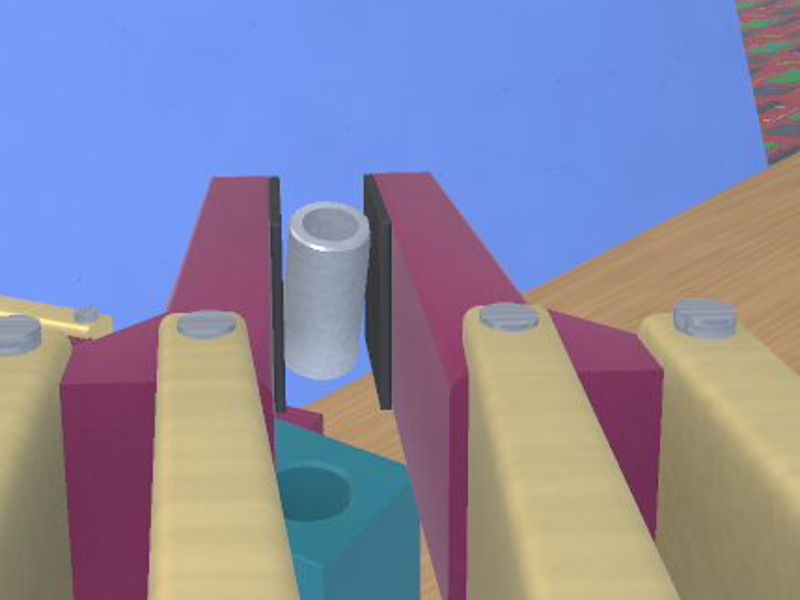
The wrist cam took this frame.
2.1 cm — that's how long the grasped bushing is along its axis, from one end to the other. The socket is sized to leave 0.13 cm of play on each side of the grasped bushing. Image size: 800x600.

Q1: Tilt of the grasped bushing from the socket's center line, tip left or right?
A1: Left
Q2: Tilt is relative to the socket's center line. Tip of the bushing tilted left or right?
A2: Left
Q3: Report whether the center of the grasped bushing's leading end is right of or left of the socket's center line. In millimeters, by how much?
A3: Right, 2.1 mm
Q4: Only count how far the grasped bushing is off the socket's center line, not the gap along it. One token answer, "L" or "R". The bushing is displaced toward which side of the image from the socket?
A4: R
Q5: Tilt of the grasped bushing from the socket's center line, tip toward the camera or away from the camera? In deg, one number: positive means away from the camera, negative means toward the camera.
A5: 15.1
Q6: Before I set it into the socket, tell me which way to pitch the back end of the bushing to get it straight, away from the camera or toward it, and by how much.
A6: Away from the camera by 15.1°
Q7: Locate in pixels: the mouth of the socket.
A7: (305, 489)
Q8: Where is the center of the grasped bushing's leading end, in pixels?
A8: (318, 352)
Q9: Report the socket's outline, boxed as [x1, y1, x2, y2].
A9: [258, 462, 352, 518]
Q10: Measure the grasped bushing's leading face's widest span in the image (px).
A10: 77 px
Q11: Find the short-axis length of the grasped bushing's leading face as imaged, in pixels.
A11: 53 px
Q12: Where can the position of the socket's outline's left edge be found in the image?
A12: (259, 489)
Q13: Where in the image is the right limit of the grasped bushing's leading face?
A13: (357, 354)
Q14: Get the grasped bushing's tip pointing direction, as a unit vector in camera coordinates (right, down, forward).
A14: [-0.05, 0.87, 0.50]
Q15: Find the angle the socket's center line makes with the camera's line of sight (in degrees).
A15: 56.0 degrees
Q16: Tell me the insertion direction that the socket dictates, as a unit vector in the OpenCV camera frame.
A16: [0.03, 0.97, 0.25]
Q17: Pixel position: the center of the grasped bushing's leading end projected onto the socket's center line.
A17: (302, 352)
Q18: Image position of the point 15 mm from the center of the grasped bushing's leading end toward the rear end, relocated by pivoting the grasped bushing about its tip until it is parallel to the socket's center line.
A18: (316, 244)
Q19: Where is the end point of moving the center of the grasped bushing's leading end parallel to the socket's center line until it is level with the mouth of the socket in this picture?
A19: (321, 489)
